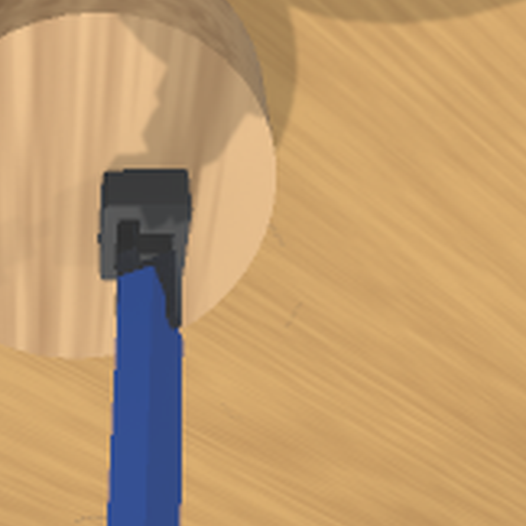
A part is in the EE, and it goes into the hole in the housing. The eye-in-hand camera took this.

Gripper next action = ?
Swing the part's tail end 4° to the right, pivoting on its tip. Twist it 24° clockwise, as seen from its tail end. Shift the part 1 mm to the left and 3 mm further from the camera. Then slide it straight in.
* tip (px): [153, 265]
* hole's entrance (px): [144, 244]
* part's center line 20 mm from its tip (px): [149, 393]
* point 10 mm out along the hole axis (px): [149, 302]
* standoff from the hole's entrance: 8 mm
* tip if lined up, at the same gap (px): [148, 289]
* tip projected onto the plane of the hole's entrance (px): [149, 219]
